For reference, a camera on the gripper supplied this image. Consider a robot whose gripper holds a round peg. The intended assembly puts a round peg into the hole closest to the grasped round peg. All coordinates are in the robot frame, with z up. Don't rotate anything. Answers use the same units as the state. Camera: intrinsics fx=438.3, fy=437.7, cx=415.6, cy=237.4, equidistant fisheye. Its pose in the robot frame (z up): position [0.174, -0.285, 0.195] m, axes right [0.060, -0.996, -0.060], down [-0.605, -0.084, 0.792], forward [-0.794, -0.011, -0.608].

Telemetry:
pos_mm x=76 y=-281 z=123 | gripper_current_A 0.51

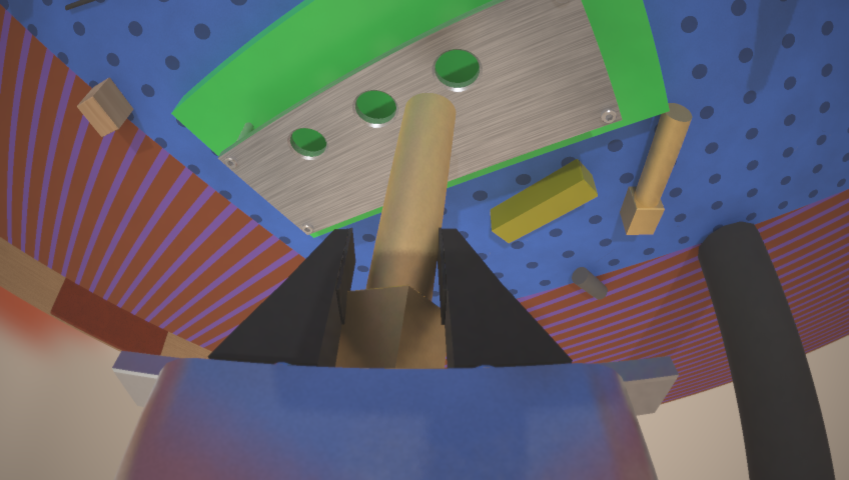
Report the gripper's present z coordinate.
123 mm
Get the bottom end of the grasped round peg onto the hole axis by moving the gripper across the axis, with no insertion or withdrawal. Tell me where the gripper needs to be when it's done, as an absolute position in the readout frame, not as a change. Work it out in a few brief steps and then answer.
Now at x=76 y=-281 z=123
Move by x=1 y=-9 z=0
x: 76 + 1 = 77
y: -281 - 9 = -290
z: 123 + 0 = 123
So: x=77 y=-290 z=123
